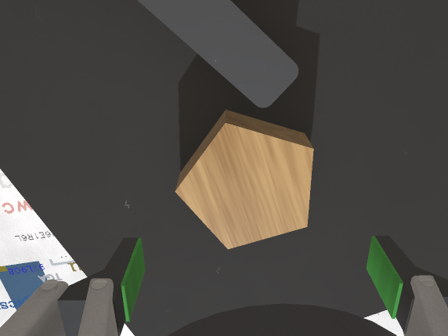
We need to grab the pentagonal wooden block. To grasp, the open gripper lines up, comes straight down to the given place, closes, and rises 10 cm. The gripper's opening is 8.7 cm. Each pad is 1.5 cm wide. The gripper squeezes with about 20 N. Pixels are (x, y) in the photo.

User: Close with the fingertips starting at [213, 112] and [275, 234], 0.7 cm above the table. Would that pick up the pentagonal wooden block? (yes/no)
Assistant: yes
